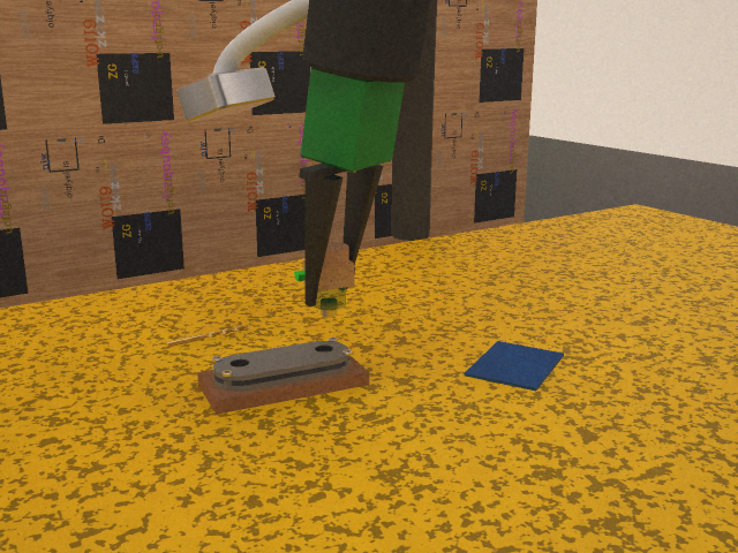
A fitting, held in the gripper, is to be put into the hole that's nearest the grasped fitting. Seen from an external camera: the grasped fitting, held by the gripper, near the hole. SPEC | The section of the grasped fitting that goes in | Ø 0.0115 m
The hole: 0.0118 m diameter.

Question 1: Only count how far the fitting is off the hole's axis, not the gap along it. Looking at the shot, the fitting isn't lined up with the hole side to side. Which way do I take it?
Left

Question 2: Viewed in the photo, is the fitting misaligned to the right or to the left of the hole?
Right

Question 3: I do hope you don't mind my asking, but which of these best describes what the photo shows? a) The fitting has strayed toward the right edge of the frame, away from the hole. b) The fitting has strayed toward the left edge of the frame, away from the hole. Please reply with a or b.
a
